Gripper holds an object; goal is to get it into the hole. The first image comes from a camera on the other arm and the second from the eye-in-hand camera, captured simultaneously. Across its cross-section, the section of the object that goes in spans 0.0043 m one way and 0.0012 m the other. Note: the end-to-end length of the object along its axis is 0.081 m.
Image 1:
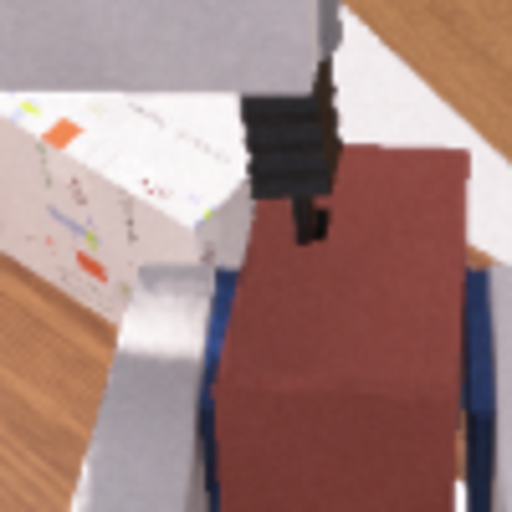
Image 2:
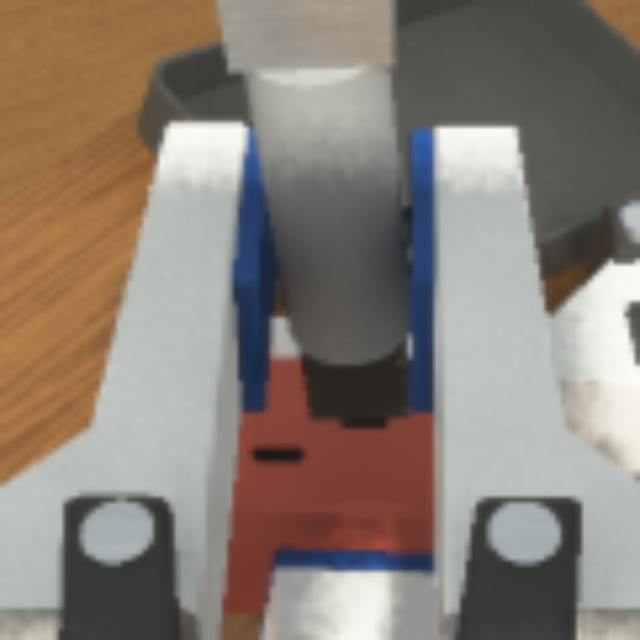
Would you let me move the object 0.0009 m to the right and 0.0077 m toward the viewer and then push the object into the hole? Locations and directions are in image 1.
Not yet. That move goes the wrong way. Tilt the object's back end 5° to the right and 8° toward the viewer, pivoting on its tip. Shift the object 0.0009 m to the right and 0.0077 m away from the viewer. Then guide it straight in.
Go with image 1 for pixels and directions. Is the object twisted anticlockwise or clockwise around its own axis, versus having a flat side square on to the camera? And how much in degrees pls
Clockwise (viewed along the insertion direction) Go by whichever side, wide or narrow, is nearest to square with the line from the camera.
Unclear from this view: somewhere between 18° clockwise and 21° anticlockwise. I'd look again from closer, or from another side.
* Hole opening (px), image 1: (318, 224)
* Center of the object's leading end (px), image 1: (306, 233)
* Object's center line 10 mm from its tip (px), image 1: (291, 117)
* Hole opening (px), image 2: (278, 454)
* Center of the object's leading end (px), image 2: (365, 423)
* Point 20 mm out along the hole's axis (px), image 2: (283, 304)
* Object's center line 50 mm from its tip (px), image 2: (313, 42)
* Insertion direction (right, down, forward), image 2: [-0.06, 0.82, 0.56]
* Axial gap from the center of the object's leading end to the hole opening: 0.0048 m
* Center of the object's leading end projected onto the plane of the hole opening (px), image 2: (362, 456)
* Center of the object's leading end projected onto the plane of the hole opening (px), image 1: (308, 282)
